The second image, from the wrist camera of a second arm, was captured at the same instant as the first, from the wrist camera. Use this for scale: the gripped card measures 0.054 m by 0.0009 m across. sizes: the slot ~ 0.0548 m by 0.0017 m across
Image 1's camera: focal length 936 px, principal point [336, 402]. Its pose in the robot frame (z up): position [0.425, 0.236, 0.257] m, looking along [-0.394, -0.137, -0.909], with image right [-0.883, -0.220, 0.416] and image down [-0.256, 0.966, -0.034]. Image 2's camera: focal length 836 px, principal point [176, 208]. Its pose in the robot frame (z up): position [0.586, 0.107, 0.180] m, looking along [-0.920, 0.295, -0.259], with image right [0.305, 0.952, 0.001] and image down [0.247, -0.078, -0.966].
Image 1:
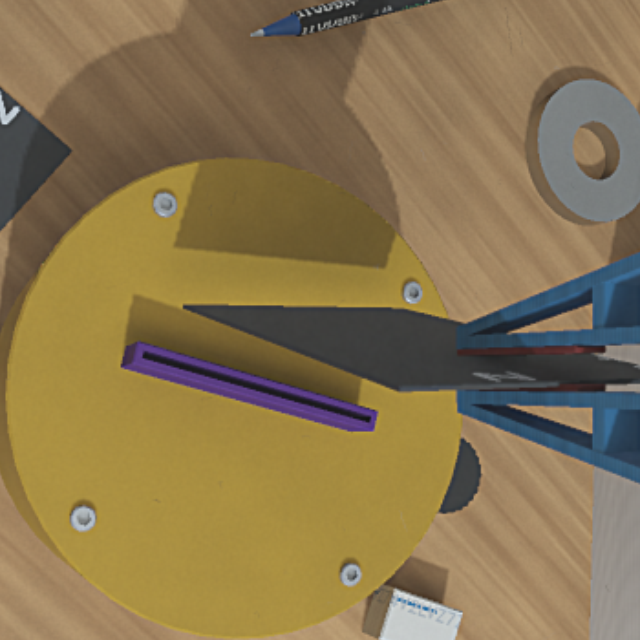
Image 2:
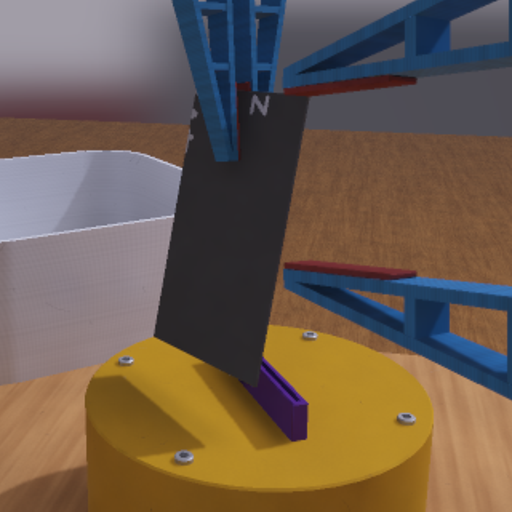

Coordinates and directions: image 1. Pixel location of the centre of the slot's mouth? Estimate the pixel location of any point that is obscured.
[262, 388]
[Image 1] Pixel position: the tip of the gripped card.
[298, 307]
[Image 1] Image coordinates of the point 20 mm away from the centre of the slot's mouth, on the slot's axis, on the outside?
[296, 383]
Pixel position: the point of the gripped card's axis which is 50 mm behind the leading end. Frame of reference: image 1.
[421, 343]
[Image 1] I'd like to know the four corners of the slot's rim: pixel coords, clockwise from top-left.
[146, 351], [369, 415], [367, 422], [144, 359]
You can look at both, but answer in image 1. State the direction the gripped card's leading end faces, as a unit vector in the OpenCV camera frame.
[-0.47, -0.21, 0.86]
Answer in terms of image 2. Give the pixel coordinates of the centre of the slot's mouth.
[261, 361]
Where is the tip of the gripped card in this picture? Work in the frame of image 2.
[201, 360]
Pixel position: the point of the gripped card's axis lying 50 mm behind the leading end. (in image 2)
[228, 205]
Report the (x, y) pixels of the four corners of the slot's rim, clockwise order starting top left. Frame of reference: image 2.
[228, 330], [232, 329], [300, 399], [294, 400]
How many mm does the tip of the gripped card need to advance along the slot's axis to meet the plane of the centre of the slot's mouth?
2.0 mm
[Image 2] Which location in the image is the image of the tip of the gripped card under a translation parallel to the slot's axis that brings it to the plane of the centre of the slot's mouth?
[200, 365]
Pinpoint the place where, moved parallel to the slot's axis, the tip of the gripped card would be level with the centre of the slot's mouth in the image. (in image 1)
[295, 309]
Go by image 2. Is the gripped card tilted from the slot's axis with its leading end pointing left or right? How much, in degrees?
left, 9 deg
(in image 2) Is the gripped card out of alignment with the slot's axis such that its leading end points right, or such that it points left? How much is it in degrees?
left, 9 deg
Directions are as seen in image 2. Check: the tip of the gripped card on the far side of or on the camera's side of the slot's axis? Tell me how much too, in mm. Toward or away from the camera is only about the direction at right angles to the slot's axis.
camera's side, 4.4 mm
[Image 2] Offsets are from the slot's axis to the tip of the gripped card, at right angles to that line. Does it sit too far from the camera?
No.
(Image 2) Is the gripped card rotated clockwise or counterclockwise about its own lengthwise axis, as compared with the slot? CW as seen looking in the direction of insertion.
counterclockwise
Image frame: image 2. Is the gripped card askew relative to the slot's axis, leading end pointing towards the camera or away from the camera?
towards
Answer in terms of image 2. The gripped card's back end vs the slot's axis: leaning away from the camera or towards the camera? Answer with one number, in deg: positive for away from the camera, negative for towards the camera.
12
